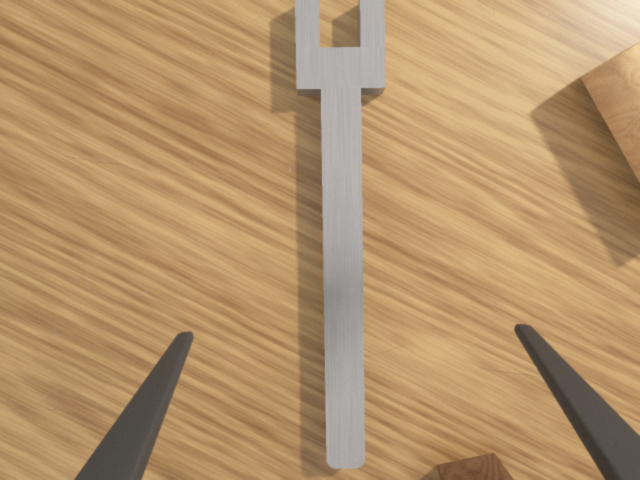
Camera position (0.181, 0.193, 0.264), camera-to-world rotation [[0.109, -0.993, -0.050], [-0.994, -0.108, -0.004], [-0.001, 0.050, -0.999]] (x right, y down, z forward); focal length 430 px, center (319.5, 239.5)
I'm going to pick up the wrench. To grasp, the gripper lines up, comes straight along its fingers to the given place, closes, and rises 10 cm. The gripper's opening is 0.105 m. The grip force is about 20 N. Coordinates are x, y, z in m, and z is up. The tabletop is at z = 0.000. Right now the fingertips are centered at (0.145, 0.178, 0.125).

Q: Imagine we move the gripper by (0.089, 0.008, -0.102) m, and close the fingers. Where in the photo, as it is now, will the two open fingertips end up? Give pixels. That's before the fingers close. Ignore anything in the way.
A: (248, 126) and (438, 122)

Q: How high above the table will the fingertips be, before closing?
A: 0.023 m

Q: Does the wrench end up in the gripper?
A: No

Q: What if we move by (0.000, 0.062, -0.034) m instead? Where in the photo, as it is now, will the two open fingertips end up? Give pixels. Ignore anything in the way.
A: (65, 295) and (323, 289)

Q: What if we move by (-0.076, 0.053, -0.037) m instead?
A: (77, 474) and (327, 469)

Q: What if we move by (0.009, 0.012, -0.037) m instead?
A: (192, 286) and (447, 280)

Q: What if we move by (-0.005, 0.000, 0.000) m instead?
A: (192, 348) and (512, 341)

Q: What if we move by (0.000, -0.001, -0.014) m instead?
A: (206, 325) and (498, 318)

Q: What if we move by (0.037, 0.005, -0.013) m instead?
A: (198, 221) and (496, 214)

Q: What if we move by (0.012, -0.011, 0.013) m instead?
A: (221, 312) and (578, 304)

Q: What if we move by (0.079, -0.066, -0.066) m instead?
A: (390, 148) and (612, 143)
